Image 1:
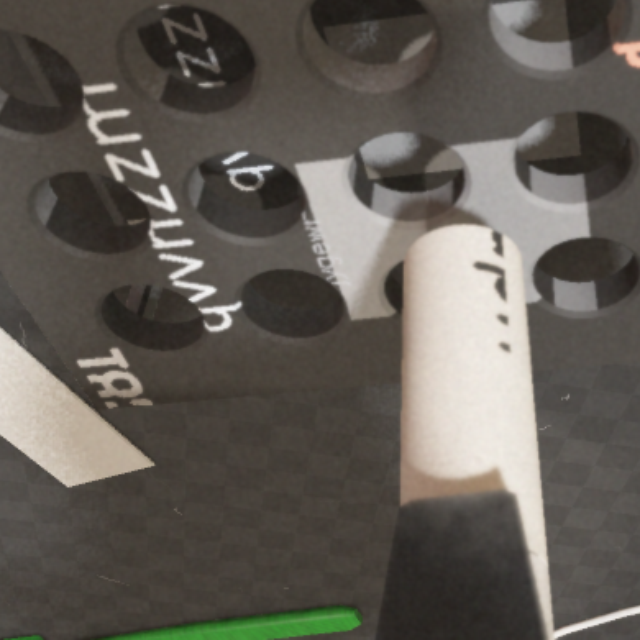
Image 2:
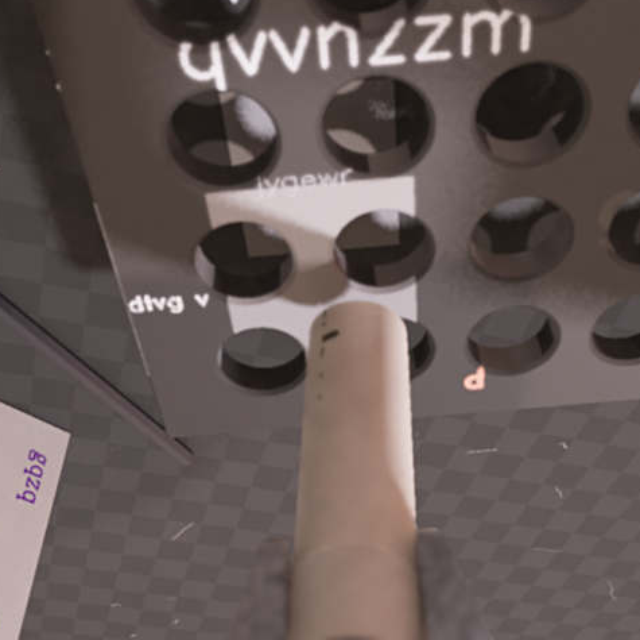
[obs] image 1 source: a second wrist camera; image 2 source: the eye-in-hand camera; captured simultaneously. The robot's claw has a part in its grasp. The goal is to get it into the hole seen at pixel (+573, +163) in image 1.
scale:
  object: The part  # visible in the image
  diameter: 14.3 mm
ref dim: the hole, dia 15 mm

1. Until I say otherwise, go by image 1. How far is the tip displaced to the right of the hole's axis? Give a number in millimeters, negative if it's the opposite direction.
-14

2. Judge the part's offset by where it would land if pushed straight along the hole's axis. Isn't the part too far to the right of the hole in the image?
No

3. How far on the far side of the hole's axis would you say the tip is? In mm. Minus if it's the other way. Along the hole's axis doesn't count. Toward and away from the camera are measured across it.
6

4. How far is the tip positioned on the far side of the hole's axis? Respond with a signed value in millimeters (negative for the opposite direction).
6

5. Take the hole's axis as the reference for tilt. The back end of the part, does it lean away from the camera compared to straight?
Yes

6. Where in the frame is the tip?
[462, 262]

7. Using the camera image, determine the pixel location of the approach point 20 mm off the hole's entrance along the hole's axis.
[584, 281]

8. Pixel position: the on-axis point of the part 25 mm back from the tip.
[469, 442]

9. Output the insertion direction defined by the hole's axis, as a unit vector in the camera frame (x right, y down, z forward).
[0.01, -0.70, 0.71]

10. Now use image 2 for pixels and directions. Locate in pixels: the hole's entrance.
[387, 352]

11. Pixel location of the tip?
[357, 333]

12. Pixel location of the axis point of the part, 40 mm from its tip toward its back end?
[354, 583]

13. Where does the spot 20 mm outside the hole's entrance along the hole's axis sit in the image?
[398, 445]

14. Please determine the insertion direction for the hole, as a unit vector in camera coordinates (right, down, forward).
[-0.05, -0.65, 0.76]

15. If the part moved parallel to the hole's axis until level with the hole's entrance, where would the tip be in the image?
[353, 288]

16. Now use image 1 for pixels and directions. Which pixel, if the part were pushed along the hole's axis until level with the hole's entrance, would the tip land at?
[463, 204]

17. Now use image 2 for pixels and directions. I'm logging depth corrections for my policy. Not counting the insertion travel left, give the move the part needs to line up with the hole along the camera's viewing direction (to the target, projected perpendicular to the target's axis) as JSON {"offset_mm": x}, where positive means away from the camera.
{"offset_mm": 15}

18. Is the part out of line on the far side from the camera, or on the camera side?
On the camera side, 15 mm.
